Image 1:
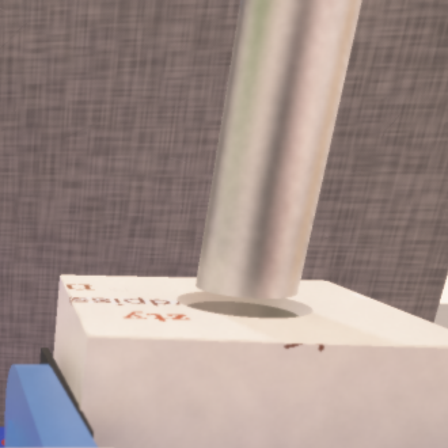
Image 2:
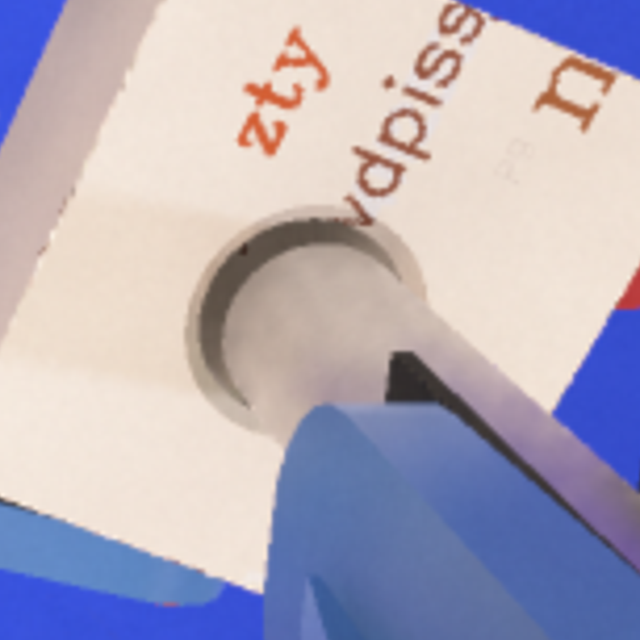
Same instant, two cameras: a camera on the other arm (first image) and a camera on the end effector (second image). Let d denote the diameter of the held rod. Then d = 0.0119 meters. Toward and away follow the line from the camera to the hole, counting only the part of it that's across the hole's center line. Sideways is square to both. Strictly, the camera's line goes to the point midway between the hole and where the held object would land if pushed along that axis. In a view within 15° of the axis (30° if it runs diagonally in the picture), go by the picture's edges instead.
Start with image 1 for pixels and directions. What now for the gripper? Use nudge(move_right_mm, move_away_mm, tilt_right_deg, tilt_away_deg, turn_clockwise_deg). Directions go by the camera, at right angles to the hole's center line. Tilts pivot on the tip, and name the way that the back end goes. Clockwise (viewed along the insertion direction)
nudge(0.0, 0.0, 0, 0, 0)
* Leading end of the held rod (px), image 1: (245, 288)
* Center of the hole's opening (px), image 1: (242, 303)
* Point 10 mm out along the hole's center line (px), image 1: (257, 223)
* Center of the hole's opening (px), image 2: (306, 324)
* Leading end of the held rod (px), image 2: (314, 333)
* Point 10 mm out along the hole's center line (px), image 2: (350, 373)
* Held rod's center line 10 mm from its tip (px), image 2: (359, 383)
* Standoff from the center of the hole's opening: 1.9 mm
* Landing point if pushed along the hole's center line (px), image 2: (306, 324)
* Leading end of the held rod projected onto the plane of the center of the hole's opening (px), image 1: (242, 303)
